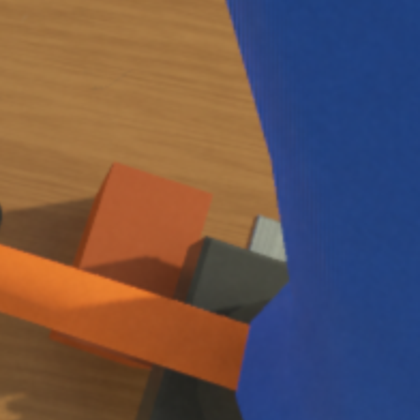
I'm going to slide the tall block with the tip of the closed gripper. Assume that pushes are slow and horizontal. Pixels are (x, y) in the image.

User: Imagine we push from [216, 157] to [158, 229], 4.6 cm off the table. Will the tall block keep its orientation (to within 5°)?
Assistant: Yes.
